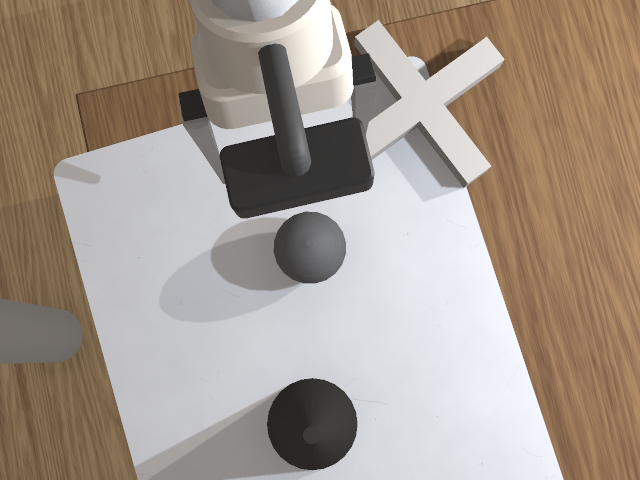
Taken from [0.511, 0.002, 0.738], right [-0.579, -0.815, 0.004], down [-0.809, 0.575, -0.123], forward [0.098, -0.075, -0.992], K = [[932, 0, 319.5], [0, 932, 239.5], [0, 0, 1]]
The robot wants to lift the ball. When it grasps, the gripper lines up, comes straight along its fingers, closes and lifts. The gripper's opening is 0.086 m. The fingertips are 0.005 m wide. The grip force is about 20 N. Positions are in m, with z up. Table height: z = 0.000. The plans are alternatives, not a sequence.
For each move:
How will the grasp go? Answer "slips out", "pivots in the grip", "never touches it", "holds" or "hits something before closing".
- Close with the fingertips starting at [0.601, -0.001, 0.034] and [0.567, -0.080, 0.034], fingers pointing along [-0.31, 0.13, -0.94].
holds
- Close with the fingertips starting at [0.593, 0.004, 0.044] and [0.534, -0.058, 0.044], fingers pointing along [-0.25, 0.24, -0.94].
slips out
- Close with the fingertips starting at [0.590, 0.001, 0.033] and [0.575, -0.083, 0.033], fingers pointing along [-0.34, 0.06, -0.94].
holds
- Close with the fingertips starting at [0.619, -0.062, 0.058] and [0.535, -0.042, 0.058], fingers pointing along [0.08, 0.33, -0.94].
never touches it
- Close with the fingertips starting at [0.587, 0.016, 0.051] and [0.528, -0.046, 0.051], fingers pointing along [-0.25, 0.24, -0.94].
never touches it
